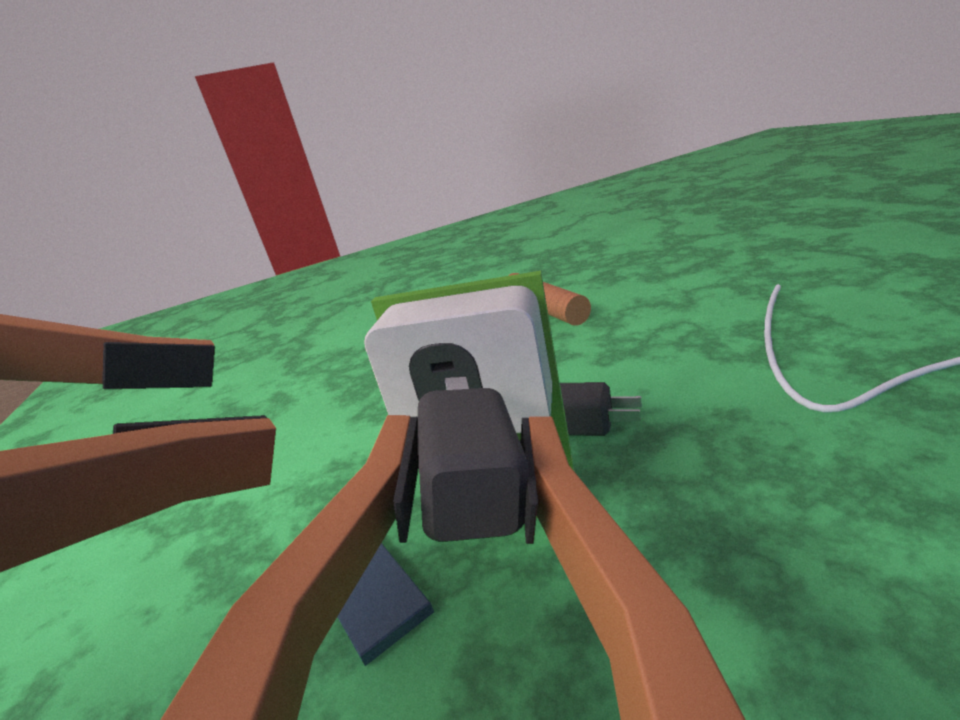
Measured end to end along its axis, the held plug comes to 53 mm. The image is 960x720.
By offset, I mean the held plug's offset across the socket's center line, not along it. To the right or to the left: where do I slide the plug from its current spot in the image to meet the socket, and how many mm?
To the left, 4.6 mm
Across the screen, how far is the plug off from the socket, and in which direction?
4.6 mm to the right
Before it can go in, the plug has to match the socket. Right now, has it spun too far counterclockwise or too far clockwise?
clockwise
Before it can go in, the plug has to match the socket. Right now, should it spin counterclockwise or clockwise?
counterclockwise
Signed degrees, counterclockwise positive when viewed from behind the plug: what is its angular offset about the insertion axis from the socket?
-12
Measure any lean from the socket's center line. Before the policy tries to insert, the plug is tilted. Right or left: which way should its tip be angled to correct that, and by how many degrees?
Right, 13 degrees
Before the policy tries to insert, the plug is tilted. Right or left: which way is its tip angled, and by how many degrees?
Left, 13 degrees
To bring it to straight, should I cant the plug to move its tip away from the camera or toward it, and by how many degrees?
Tip toward the camera, 11°
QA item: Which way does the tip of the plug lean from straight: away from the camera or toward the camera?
The tip leans 11° away from the camera.
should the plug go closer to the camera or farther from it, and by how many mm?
farther from the camera, 5.0 mm
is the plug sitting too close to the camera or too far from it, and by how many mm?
too close to the camera, 5.0 mm
